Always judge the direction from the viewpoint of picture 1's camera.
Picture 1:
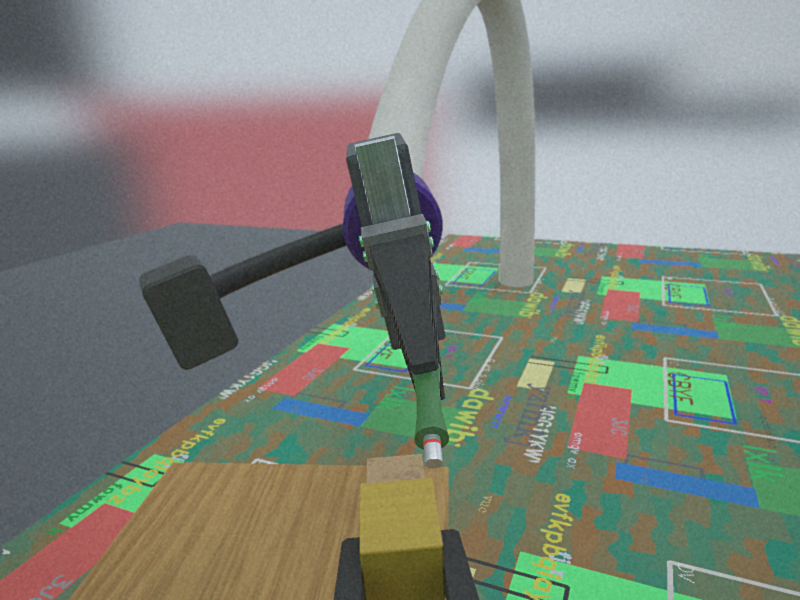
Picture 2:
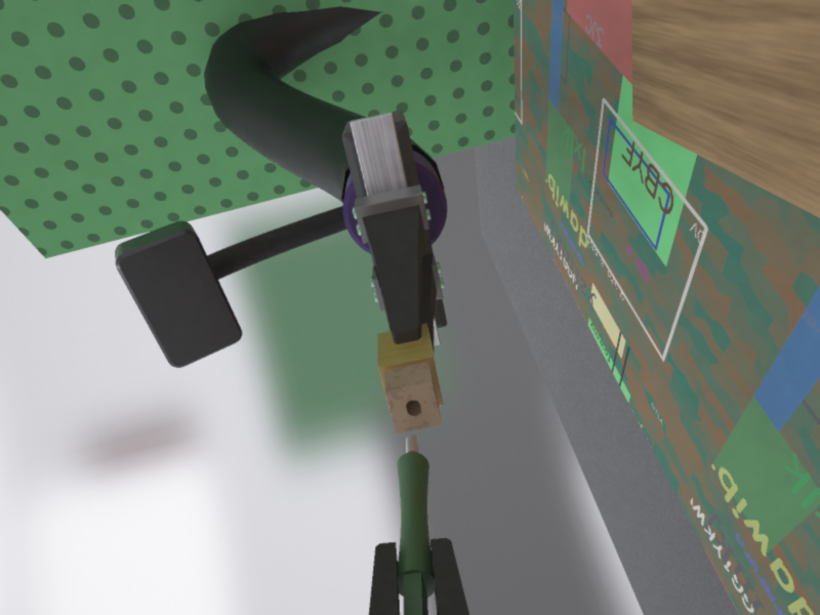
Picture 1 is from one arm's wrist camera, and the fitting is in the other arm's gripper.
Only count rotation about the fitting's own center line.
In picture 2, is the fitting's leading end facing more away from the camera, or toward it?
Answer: Away
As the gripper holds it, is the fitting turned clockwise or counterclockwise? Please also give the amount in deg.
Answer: Clockwise, 8°
